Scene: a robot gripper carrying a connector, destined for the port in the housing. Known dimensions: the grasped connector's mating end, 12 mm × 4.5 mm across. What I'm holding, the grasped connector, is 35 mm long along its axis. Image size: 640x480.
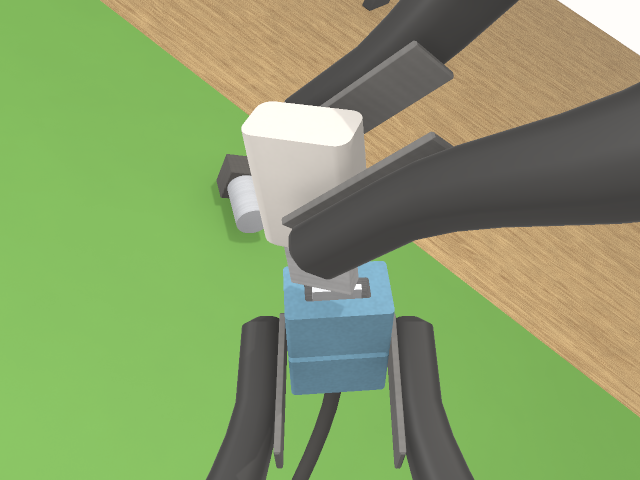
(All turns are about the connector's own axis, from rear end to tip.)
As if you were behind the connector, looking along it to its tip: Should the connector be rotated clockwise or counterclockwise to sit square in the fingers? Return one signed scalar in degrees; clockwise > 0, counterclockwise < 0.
-22.8

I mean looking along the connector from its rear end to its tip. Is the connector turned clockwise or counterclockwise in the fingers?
clockwise

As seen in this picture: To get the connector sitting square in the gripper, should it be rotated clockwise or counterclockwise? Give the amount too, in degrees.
counterclockwise, 22.8 deg

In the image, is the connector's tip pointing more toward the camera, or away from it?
away

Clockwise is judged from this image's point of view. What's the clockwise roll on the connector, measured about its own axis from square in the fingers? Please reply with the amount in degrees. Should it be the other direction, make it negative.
22.8
